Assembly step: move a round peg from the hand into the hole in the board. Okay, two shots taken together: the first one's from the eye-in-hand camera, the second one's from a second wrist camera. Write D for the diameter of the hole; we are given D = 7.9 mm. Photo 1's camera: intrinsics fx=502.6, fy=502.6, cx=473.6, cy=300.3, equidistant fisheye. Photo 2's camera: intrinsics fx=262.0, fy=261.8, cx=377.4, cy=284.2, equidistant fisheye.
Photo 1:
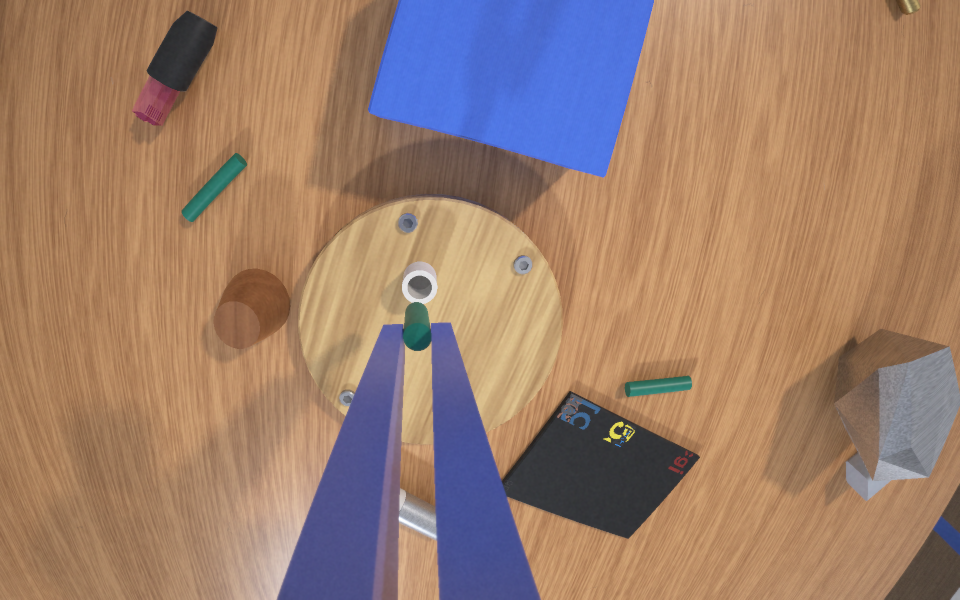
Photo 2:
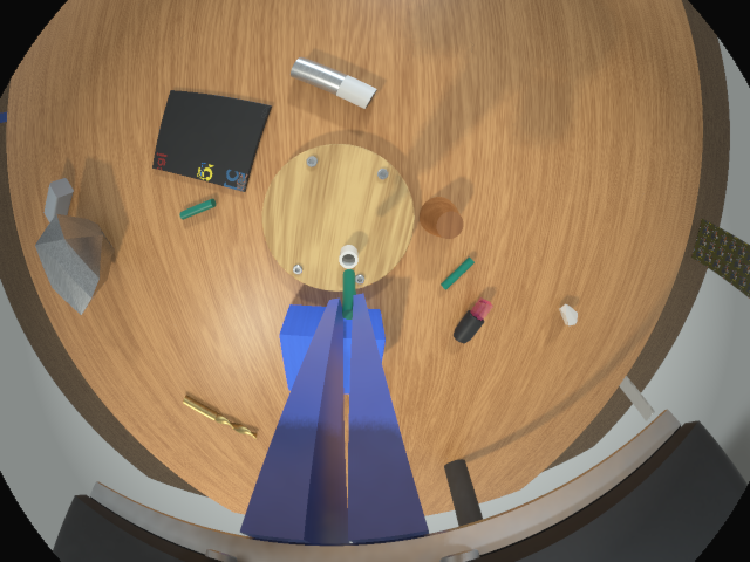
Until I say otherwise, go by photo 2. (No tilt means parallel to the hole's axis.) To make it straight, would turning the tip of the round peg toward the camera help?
No
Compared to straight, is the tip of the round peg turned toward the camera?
Yes
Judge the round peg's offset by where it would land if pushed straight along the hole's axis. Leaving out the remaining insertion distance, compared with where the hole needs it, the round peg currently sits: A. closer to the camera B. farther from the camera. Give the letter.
A
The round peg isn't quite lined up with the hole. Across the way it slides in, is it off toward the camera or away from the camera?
toward
